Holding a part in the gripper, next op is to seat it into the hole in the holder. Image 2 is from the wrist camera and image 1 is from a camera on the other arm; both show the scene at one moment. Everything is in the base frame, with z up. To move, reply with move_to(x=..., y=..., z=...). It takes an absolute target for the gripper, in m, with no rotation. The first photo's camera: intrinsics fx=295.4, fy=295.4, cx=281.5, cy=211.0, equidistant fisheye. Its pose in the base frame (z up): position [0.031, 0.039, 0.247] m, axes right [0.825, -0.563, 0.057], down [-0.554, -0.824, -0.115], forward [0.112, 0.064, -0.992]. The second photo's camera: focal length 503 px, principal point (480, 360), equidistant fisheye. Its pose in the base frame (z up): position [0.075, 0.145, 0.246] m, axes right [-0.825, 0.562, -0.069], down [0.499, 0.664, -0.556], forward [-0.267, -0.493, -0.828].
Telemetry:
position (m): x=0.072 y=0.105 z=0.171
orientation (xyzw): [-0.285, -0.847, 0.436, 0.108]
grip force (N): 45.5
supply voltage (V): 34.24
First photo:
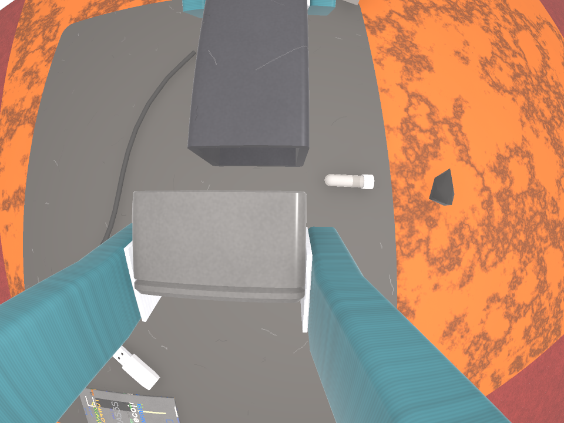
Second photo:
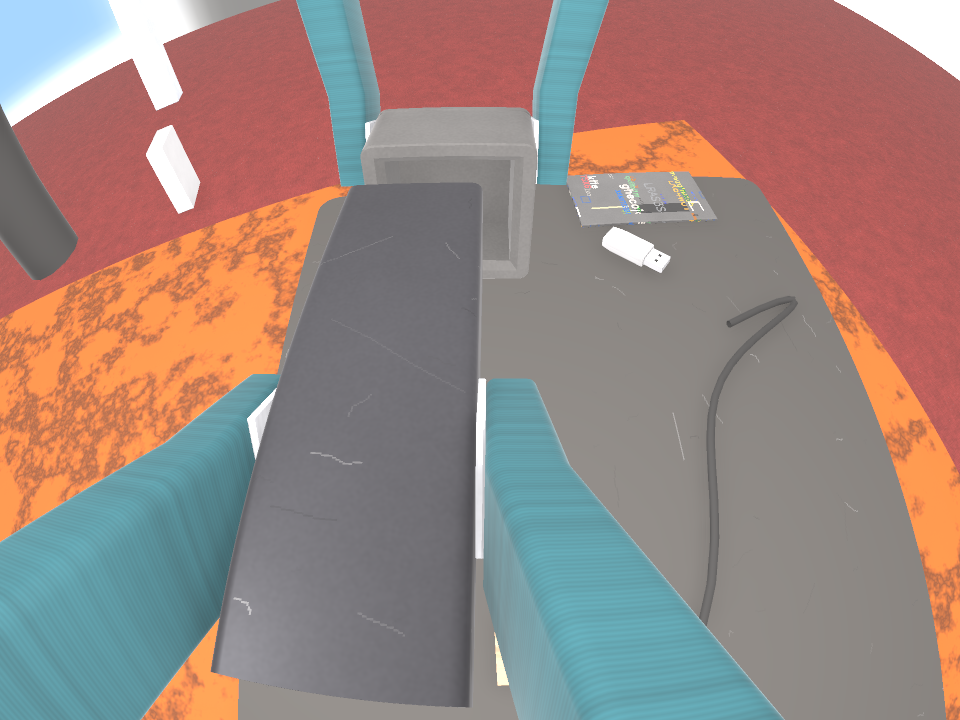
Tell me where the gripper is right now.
x=0.072 y=0.105 z=0.171

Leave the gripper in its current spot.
move_to(x=0.072, y=0.105, z=0.171)

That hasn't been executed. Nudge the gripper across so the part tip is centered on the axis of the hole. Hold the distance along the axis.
move_to(x=0.067, y=0.109, z=0.169)
